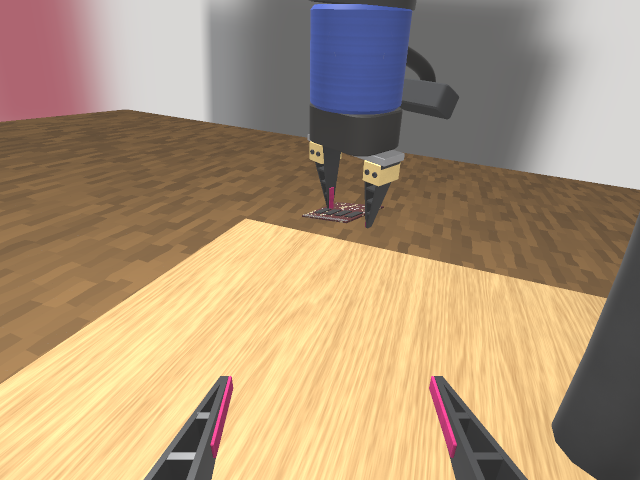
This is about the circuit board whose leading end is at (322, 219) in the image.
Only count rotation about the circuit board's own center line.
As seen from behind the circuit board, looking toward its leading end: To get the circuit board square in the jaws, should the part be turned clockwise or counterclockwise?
counterclockwise
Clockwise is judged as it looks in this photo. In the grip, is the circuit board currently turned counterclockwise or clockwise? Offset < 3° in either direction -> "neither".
counterclockwise
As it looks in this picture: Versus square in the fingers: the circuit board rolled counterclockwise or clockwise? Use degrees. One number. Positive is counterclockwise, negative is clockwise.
16
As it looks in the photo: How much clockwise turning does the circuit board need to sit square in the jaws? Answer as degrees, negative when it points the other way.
16
